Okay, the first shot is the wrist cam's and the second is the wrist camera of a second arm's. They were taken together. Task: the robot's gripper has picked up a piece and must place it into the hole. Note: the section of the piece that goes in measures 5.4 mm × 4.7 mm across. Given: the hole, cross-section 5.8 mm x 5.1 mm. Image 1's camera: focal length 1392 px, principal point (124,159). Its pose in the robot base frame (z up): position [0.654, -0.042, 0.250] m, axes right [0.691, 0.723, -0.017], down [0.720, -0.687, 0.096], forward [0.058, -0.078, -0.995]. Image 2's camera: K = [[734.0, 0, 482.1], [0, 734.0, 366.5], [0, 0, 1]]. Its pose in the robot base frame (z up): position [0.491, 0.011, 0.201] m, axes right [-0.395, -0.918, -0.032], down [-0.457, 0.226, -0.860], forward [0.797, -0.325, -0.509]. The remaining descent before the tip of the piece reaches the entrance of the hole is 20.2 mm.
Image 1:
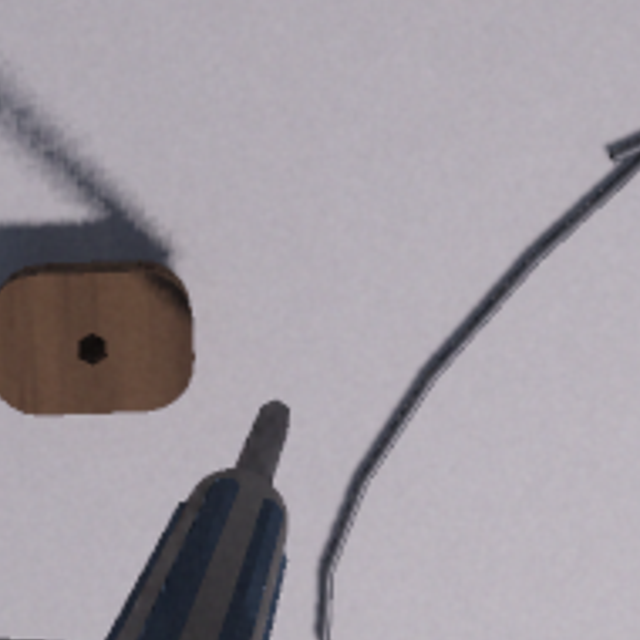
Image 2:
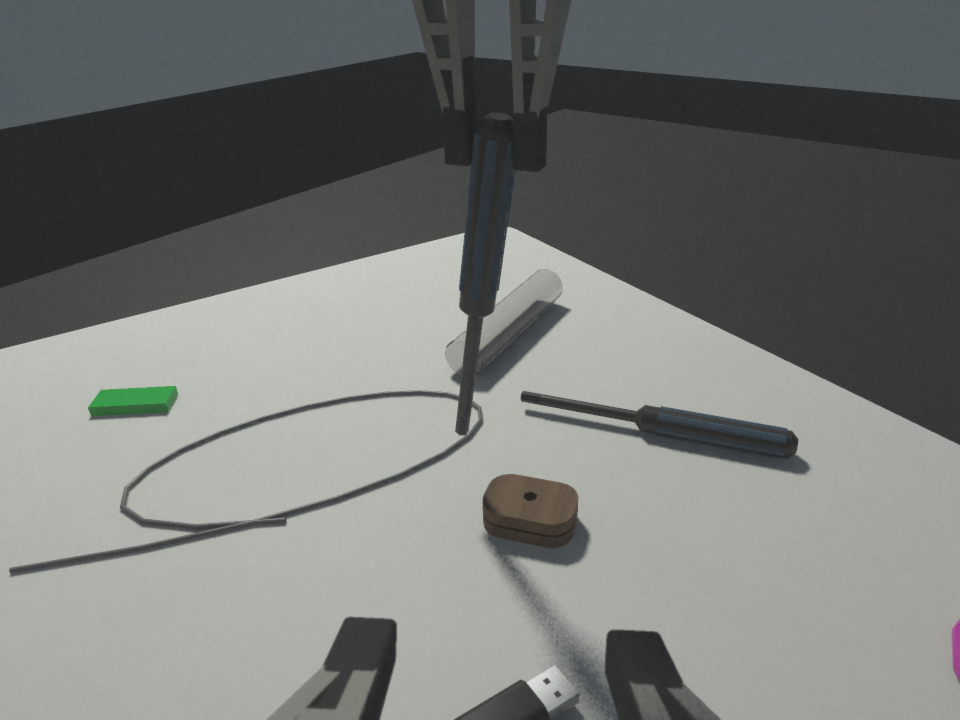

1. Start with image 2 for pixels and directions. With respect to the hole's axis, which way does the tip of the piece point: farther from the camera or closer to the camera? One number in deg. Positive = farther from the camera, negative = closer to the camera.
7
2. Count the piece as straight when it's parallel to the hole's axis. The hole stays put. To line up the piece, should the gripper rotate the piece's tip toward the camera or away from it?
Rotate the tip 7° toward the camera.
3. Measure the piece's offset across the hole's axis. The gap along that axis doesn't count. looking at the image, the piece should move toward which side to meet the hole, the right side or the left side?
the right side
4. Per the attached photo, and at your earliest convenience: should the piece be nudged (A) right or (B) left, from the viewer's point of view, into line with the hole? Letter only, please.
A
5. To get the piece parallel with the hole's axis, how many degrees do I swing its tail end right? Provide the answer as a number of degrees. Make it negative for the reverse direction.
-8
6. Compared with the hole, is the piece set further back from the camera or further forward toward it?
Further back
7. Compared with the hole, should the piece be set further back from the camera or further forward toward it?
Further forward
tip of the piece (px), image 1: (275,415)
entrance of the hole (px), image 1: (92,349)
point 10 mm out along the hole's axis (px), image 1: (89,363)
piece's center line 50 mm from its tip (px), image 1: (243,500)
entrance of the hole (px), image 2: (530,496)
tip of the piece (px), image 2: (461,431)
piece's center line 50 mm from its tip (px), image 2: (474,327)
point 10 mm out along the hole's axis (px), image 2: (530,476)
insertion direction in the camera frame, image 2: [0.03, 0.86, 0.51]
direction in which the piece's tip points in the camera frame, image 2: [-0.11, 0.79, 0.60]
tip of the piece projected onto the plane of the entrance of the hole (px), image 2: (464,472)
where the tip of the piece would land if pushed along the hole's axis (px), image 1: (264,382)
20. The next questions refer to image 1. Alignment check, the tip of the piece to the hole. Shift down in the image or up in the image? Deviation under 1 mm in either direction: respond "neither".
up
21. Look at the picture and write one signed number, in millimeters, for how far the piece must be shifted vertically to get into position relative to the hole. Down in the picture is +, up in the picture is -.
-5.8 mm
